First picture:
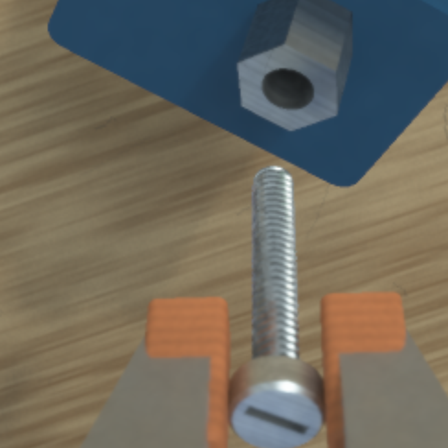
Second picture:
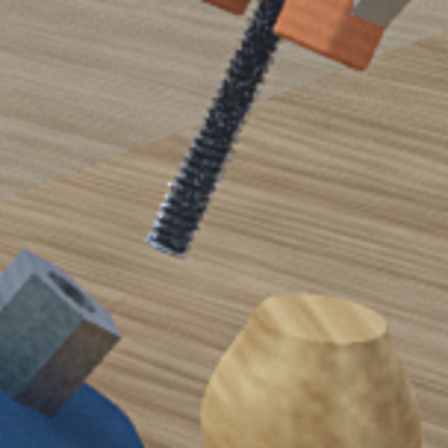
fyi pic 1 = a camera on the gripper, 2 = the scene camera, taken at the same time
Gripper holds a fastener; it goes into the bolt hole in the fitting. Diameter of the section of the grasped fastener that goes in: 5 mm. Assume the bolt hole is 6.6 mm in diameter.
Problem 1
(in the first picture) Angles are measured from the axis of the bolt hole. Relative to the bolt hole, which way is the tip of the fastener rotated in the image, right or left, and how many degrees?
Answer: Left, 10 degrees

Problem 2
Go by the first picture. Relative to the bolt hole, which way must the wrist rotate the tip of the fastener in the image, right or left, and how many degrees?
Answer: Right, 10 degrees

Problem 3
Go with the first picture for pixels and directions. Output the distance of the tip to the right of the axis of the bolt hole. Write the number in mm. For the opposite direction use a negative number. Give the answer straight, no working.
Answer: 1

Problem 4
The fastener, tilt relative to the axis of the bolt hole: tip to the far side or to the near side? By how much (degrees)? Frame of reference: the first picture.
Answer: far side, 12°

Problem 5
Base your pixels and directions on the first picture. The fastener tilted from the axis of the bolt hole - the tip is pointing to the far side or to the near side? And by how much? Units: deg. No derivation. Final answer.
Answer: far side, 12°

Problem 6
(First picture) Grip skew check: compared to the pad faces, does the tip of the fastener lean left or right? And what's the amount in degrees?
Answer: 0°

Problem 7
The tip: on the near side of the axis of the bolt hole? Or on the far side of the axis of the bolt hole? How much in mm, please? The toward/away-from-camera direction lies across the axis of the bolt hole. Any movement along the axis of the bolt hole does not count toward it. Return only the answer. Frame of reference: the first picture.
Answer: far side, 7 mm

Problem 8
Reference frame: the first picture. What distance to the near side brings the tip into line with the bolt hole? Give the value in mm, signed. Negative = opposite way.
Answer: 7
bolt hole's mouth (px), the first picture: x=287, y=89
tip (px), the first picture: x=272, y=181
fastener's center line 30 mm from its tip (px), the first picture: x=275, y=359
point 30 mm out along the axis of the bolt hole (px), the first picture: x=231, y=278
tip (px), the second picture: x=165, y=250
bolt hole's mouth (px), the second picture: x=72, y=292
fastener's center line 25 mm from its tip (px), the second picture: x=262, y=35
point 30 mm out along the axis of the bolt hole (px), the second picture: x=258, y=74
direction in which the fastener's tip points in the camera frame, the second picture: [-0.40, 0.91, 0.09]
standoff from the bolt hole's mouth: 9 mm
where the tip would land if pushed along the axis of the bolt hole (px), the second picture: x=110, y=313
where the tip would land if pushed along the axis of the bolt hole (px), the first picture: x=287, y=130

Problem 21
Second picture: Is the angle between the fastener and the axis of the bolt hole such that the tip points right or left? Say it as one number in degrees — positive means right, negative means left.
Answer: 16

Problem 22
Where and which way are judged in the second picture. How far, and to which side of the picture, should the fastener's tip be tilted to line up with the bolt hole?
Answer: 16° to the left
